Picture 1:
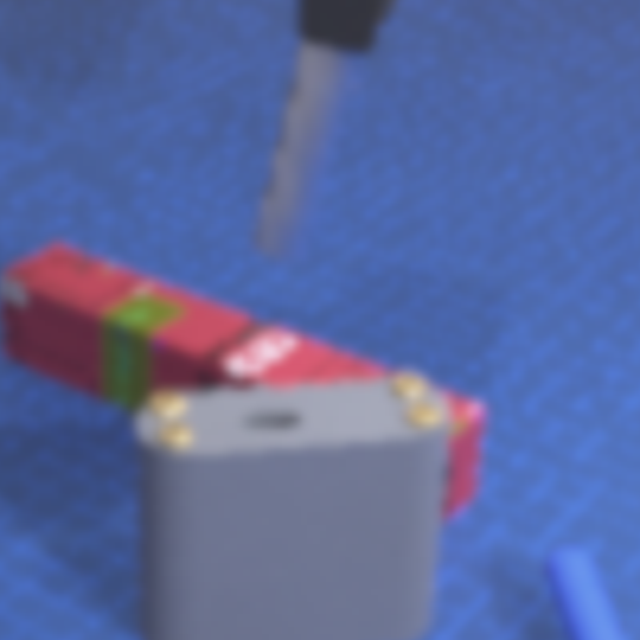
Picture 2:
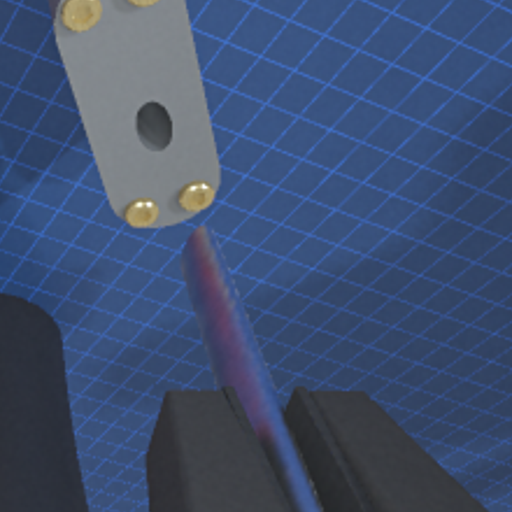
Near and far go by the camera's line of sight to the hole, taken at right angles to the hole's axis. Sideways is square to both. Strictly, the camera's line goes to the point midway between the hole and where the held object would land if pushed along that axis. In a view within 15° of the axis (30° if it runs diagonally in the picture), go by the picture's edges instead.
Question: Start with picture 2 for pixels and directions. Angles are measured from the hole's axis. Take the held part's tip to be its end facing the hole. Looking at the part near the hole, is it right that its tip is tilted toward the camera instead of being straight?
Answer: No

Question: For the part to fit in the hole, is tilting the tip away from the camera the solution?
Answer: No

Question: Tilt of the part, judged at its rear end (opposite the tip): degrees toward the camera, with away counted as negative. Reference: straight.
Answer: 12°

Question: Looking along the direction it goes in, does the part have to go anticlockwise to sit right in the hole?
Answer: Yes

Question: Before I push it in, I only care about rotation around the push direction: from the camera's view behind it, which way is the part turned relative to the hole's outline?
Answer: Clockwise

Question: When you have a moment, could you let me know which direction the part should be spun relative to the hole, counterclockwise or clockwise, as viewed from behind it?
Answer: Counterclockwise
